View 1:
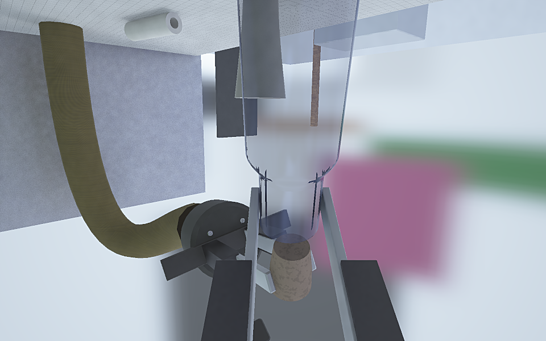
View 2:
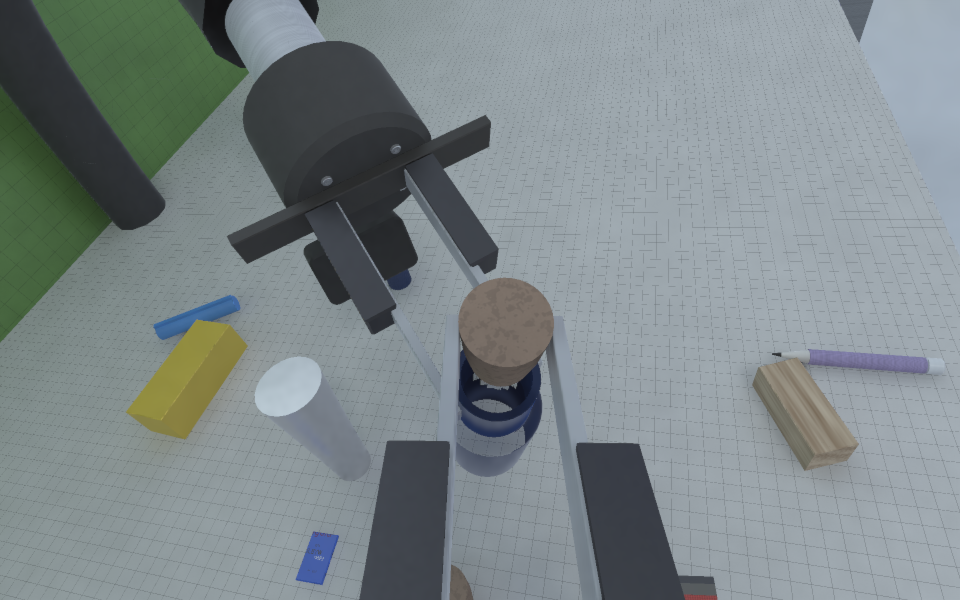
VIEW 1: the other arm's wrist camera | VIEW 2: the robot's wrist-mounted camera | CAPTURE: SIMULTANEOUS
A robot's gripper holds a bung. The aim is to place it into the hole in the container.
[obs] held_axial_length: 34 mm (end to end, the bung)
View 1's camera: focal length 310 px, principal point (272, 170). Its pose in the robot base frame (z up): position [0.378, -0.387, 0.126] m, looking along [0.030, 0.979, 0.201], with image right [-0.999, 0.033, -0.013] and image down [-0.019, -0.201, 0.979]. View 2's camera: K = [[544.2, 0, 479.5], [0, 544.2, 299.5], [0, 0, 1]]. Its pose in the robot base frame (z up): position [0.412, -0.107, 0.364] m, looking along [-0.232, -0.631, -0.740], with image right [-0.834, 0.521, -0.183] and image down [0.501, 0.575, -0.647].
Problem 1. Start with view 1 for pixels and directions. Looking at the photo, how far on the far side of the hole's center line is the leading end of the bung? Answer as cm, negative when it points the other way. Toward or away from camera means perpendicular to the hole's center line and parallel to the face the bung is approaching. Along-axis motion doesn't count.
-0.17
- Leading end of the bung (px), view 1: (291, 246)
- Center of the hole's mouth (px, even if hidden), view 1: (289, 222)
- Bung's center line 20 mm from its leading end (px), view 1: (290, 268)
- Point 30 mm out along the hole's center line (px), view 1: (287, 258)
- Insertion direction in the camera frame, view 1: [0.00, -0.84, -0.54]
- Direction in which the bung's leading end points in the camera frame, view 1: [0.00, -0.84, -0.54]
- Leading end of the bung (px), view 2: (500, 355)
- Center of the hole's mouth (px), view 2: (496, 376)
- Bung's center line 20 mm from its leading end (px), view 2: (503, 336)
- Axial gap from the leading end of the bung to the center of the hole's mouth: 1.76 cm
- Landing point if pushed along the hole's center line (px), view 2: (498, 369)
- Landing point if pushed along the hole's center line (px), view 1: (292, 224)
